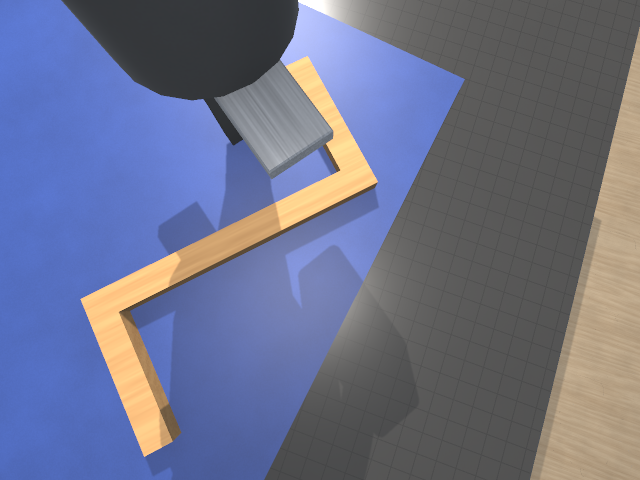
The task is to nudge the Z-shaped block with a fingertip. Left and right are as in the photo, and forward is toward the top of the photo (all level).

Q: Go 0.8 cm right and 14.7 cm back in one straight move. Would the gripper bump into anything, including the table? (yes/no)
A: yes
